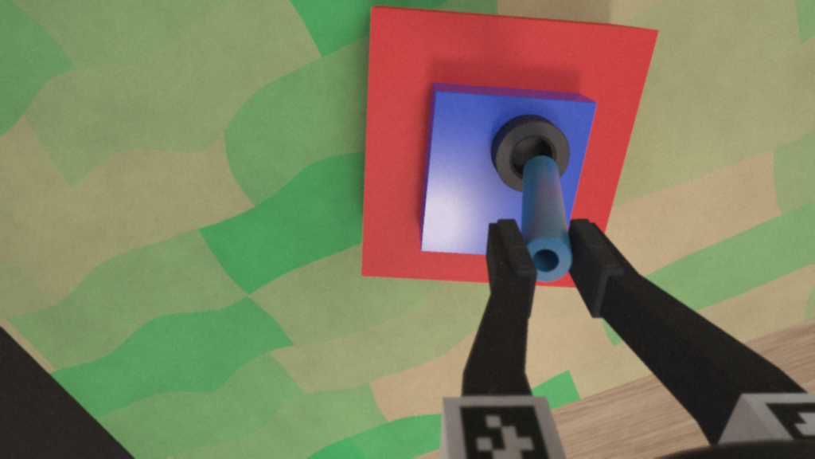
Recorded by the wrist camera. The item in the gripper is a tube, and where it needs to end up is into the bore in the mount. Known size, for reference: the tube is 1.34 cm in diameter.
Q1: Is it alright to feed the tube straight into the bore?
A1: No. Swing the tube's rear end 13 degrees right, pivoting on its leading end. Shift the tube 0.2 cm up in the image. Then slide it straight in.
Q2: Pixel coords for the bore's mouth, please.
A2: [532, 158]
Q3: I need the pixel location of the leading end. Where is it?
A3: [540, 172]
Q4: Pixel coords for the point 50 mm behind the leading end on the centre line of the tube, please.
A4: [543, 223]
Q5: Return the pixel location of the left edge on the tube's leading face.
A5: [523, 170]
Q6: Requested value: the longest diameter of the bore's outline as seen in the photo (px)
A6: 42 px
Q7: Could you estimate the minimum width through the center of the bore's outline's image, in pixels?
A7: 37 px
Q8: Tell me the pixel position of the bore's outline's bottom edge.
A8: [530, 177]
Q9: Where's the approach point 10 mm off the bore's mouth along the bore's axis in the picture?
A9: [539, 165]
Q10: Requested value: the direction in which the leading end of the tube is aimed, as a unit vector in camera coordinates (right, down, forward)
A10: [0.22, -0.42, 0.88]
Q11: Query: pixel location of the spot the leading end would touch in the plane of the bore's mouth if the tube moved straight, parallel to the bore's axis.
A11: [533, 162]
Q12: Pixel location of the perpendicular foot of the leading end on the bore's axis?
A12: [540, 167]
